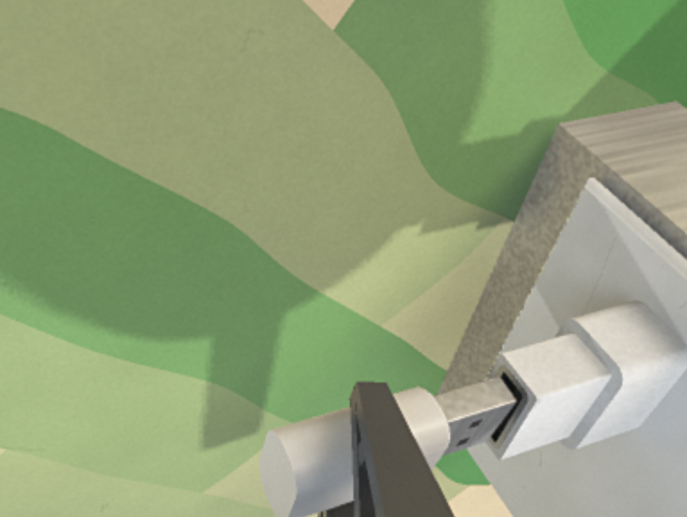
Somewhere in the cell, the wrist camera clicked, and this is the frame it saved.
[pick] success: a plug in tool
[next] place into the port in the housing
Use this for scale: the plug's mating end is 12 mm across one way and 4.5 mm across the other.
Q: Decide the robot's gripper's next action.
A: Turn the plug 5° anticlockwise, as seen from its tail end. Then slide it straight in.
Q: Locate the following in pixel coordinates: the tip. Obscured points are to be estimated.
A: (493, 409)
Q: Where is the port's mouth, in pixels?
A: (499, 408)
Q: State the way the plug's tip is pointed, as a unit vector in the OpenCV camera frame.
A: [0.93, -0.22, 0.29]
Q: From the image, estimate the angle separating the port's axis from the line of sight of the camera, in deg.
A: 56°
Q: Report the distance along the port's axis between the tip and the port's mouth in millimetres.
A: 1.1 mm
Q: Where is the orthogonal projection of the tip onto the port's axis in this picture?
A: (493, 410)
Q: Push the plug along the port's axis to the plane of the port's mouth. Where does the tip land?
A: (499, 407)
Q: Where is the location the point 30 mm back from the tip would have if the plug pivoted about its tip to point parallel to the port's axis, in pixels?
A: (310, 467)
